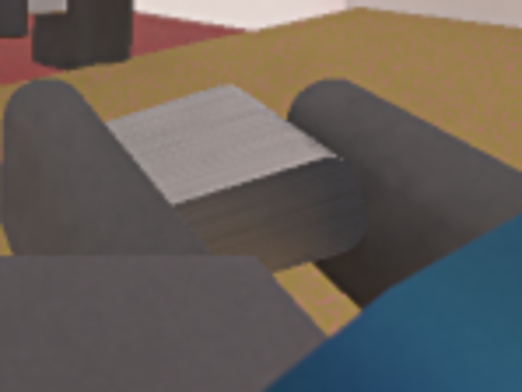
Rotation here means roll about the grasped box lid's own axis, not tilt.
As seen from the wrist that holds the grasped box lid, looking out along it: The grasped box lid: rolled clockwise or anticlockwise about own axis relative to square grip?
anticlockwise
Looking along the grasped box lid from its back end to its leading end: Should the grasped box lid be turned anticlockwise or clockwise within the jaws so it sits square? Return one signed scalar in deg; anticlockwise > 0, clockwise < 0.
-19
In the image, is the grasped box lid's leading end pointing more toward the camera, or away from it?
away
